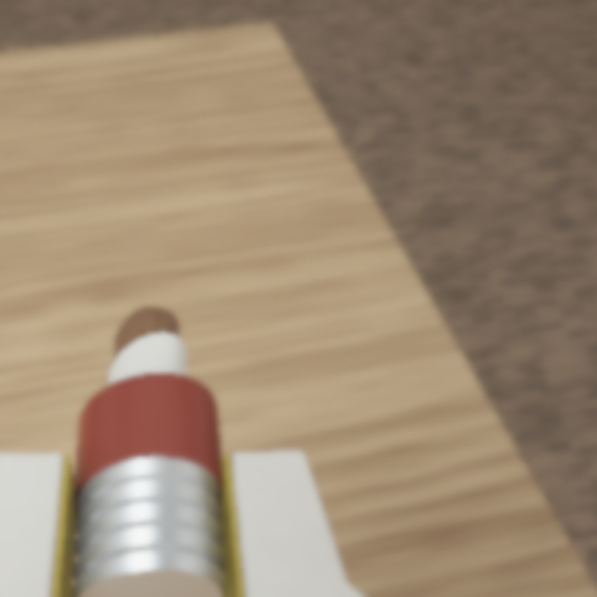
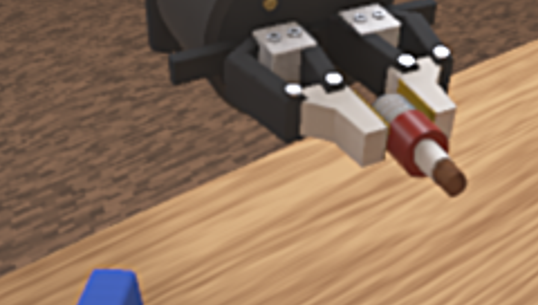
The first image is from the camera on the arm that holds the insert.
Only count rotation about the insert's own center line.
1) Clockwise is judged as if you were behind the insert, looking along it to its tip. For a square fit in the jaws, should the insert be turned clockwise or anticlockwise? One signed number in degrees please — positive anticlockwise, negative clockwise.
30
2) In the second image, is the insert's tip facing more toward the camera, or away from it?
Toward
